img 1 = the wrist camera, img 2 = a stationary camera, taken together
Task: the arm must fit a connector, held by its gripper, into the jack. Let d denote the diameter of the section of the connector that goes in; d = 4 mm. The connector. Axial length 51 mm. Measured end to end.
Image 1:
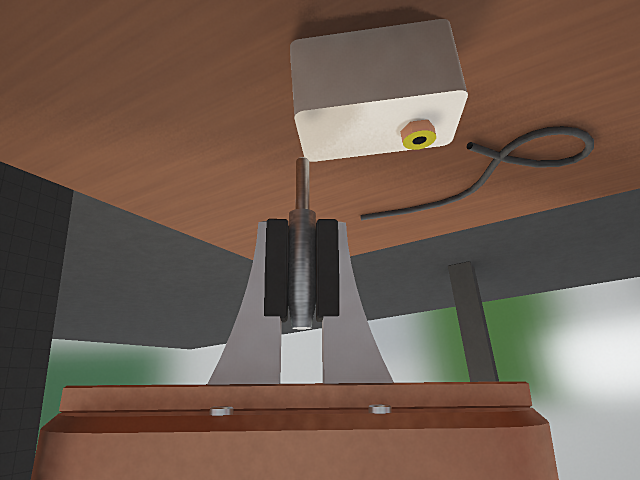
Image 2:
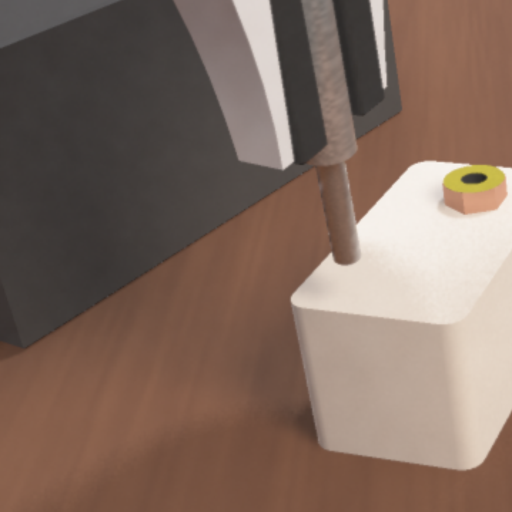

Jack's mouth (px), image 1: (419, 140)
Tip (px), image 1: (302, 159)
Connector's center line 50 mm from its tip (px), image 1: (301, 324)
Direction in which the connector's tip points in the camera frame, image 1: [-0.01, -0.95, 0.32]
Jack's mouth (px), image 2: (474, 178)
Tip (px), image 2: (348, 260)
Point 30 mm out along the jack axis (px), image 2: (455, 7)
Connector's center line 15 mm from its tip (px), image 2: (331, 170)
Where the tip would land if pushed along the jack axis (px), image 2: (352, 288)
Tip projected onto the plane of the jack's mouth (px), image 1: (301, 146)
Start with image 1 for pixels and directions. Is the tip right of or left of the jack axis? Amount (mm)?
Left, 36.3 mm
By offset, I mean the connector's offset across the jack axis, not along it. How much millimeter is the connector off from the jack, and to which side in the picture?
36.3 mm to the left
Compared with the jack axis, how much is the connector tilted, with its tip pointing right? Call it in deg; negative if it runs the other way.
4
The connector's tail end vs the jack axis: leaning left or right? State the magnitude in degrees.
Left, 4°
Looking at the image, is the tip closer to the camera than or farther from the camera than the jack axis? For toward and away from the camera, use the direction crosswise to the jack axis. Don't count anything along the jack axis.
Closer
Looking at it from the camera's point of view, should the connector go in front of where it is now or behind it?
behind
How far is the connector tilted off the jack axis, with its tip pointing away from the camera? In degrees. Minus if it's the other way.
-1
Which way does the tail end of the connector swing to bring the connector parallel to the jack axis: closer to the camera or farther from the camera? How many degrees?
Closer, 1°
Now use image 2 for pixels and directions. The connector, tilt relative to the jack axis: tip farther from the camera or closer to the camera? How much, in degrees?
Farther, 4°
